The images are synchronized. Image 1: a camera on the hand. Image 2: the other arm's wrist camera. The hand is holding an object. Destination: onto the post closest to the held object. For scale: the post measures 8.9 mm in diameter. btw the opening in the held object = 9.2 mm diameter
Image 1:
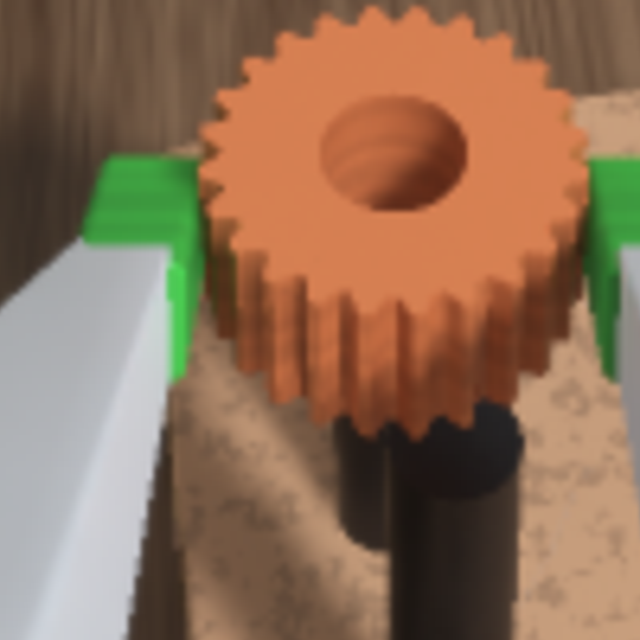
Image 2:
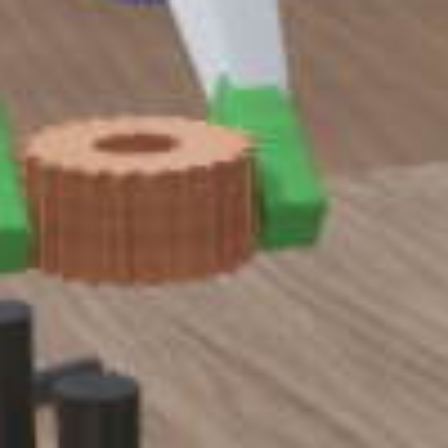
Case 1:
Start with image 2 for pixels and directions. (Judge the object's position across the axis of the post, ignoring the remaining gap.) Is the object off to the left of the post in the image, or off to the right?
It's off to the right.
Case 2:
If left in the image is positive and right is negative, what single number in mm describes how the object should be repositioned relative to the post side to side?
+4.5 mm
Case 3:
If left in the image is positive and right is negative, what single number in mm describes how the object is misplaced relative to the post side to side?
-4.5 mm
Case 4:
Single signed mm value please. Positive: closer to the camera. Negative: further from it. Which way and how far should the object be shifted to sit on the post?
-0.9
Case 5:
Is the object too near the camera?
Yes
